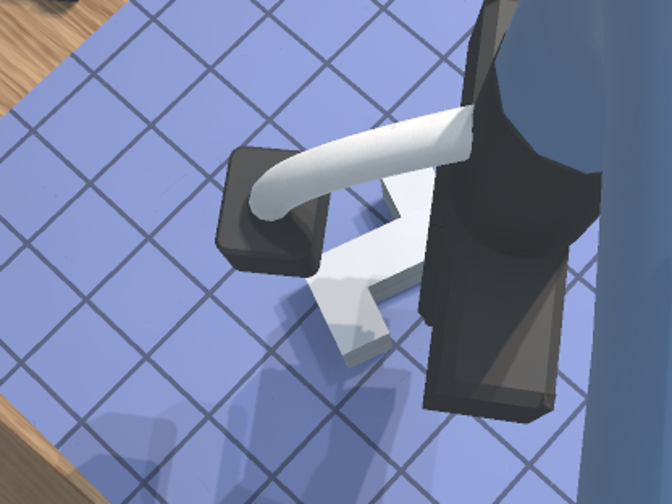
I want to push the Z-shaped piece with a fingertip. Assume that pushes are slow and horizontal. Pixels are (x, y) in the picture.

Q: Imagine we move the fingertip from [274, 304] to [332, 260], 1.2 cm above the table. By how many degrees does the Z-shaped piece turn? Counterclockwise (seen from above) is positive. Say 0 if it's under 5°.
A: -22
